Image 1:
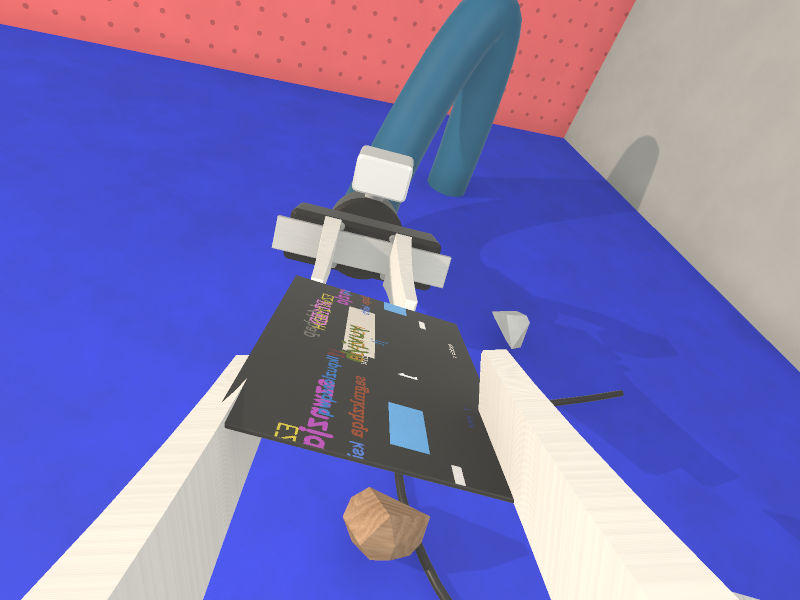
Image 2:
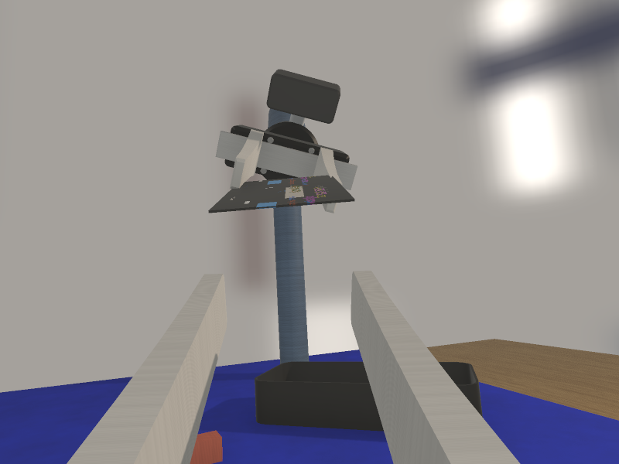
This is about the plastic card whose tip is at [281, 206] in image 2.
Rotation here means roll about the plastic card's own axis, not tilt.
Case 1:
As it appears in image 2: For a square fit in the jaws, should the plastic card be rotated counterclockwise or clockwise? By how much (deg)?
19 degrees clockwise

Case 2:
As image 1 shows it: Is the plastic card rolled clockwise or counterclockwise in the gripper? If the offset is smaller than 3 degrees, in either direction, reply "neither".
clockwise

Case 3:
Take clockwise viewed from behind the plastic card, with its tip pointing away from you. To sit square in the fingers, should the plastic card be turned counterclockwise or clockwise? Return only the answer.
counterclockwise

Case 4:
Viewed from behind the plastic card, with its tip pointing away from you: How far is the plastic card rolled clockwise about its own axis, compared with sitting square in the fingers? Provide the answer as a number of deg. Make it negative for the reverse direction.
19
